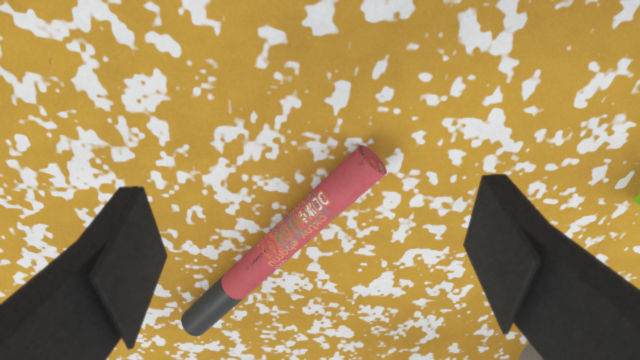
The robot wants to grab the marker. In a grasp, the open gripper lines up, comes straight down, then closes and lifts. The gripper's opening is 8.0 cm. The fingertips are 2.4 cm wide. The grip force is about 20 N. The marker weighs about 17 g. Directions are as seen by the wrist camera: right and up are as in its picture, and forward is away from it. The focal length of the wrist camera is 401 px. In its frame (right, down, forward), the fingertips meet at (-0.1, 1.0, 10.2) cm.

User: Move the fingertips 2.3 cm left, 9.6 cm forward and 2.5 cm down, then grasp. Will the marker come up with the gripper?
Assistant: Yes.

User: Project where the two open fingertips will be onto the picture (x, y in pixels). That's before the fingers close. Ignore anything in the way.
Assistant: (190, 252) and (352, 246)

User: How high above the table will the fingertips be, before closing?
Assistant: 0.4 cm

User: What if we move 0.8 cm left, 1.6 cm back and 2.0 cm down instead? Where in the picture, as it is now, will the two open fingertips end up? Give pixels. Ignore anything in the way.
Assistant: (91, 325) and (464, 311)

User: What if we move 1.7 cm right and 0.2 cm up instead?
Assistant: (223, 214) and (537, 203)
